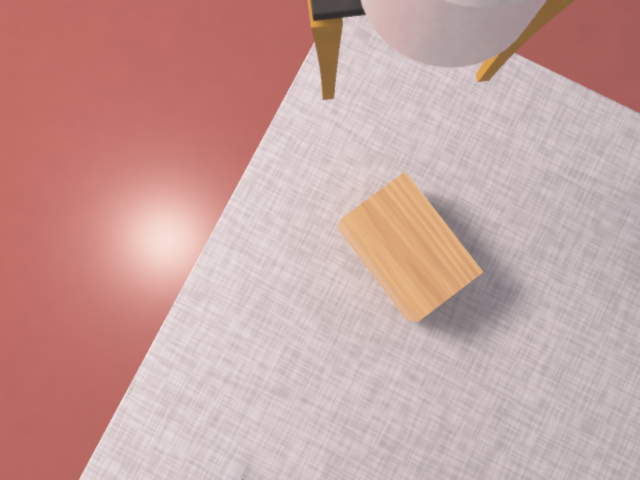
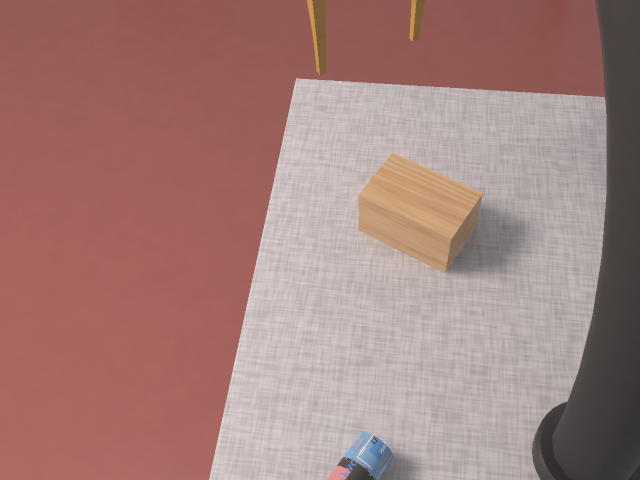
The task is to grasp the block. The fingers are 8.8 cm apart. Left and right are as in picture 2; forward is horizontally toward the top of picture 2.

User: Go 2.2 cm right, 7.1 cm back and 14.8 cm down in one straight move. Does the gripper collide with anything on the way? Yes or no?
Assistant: Yes
